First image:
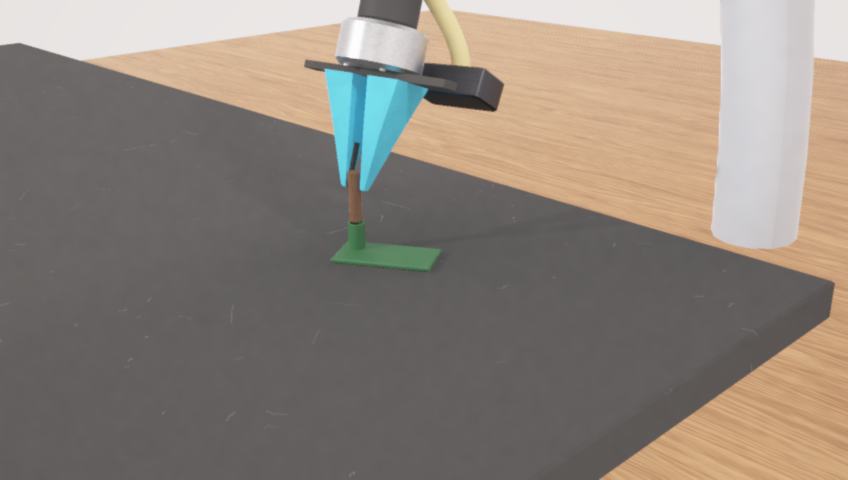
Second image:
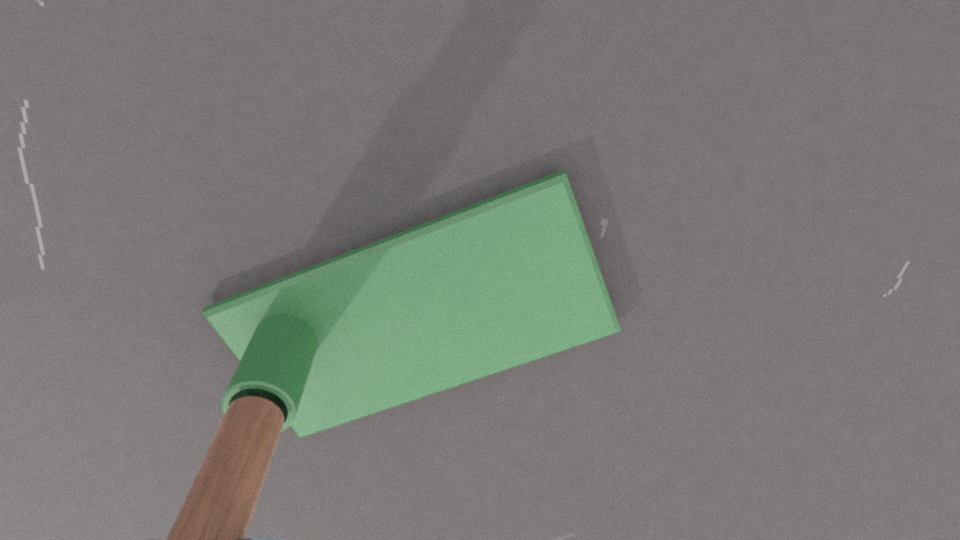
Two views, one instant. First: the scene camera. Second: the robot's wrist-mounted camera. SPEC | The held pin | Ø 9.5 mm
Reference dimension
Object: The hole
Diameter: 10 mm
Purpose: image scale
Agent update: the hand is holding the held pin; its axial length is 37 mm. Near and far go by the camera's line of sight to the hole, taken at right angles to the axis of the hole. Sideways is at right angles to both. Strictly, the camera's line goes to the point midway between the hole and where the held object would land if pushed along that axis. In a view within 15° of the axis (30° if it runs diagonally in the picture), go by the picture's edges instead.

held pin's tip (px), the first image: x=356, y=220
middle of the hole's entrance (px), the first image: x=356, y=222
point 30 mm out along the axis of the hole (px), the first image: x=354, y=183
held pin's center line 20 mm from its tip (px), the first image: x=354, y=194
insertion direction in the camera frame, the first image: [0.01, 0.93, 0.37]
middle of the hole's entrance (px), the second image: x=258, y=410
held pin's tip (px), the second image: x=255, y=417
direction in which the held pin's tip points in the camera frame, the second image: [-0.03, -0.51, 0.86]
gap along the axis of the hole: 1.7 mm
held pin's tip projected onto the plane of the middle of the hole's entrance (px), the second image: x=258, y=410
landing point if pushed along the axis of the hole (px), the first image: x=356, y=222
